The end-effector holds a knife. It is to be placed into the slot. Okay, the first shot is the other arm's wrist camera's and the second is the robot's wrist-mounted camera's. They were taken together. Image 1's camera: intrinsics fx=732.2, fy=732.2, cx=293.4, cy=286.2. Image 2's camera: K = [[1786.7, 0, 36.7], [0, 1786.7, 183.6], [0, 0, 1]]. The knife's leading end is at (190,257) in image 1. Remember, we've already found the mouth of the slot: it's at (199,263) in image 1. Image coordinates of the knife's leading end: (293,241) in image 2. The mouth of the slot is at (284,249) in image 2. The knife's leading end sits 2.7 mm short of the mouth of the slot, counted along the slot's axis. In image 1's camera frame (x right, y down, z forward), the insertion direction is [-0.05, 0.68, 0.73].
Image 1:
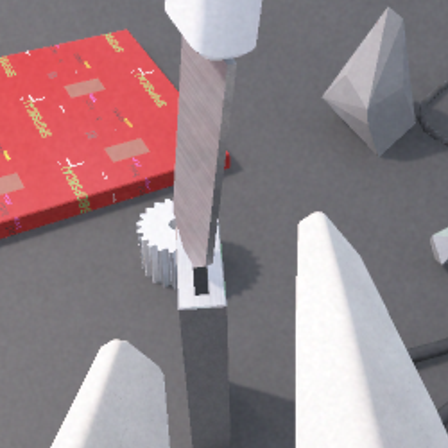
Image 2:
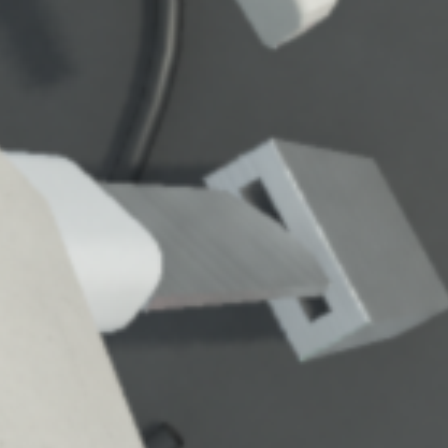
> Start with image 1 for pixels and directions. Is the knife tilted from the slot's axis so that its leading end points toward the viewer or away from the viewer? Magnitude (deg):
away, 3 degrees
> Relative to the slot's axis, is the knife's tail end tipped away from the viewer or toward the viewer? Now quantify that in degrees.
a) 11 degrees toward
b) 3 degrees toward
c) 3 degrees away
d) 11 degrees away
b
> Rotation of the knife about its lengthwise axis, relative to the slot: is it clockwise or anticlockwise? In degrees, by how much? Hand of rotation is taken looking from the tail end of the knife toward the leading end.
anticlockwise, 21 degrees
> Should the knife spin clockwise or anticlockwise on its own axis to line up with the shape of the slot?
clockwise
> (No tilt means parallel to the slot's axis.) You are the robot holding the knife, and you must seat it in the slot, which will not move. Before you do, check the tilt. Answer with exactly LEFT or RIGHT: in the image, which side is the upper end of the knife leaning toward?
RIGHT
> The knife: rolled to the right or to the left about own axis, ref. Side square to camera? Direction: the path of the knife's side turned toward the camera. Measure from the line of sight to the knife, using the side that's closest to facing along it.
right
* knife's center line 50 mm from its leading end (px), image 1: (203,101)
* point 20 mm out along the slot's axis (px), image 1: (196,207)
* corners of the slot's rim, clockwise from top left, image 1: (191,235), (204,234), (209,294), (194,295)
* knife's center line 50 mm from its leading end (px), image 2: (146,242)
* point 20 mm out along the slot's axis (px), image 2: (248,250)
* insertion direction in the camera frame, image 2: [0.38, 0.03, 0.93]
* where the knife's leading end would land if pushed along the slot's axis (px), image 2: (298,241)
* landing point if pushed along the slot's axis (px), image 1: (190,264)
